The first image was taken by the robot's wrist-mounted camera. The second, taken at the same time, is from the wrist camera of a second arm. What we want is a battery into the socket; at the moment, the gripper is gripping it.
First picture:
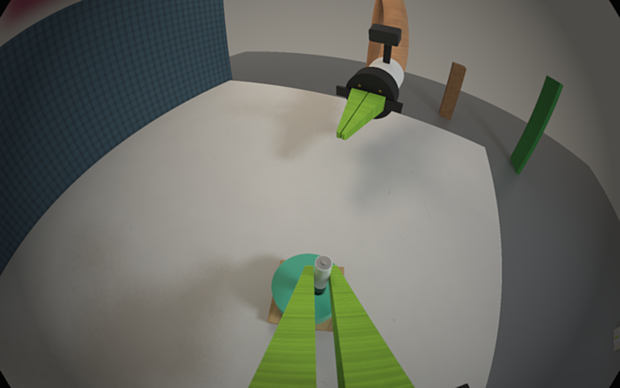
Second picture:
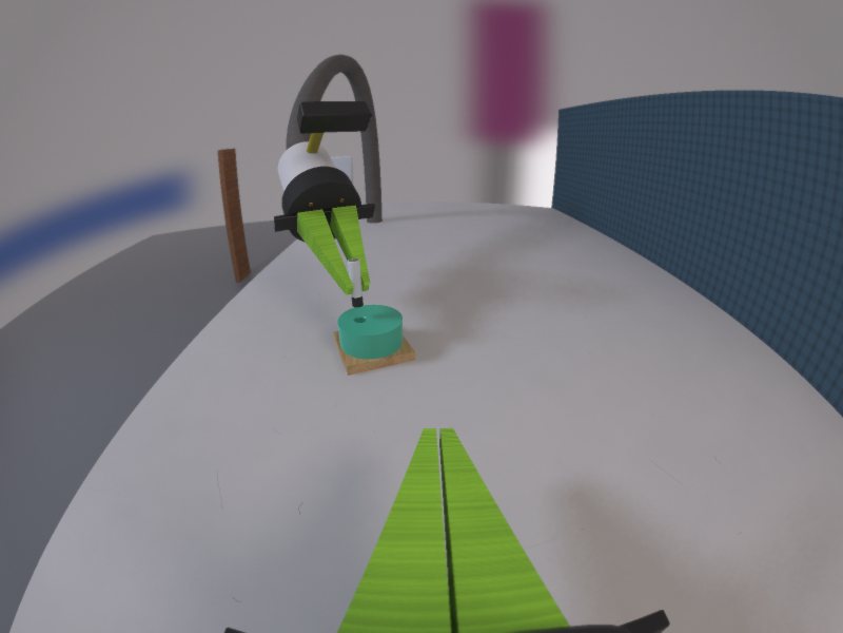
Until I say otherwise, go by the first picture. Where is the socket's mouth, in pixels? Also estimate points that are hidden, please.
(317, 288)
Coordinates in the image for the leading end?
(319, 286)
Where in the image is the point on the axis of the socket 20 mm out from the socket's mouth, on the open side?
(318, 280)
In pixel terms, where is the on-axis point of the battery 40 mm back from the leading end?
(323, 265)
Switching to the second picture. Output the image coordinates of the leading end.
(357, 305)
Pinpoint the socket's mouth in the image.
(360, 319)
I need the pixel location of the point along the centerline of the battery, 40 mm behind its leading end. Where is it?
(353, 264)
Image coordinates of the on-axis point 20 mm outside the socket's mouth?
(359, 299)
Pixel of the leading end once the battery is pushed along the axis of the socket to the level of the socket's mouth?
(358, 318)
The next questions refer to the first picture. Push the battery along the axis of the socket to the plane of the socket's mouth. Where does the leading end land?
(318, 292)
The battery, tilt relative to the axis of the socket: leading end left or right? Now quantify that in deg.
left, 1.0°
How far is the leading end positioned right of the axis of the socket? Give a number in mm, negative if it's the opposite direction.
1
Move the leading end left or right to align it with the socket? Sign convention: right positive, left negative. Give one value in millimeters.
-1
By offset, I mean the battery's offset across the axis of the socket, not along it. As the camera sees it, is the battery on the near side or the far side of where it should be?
the near side
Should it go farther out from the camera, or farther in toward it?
Farther out from the camera, 3 mm.
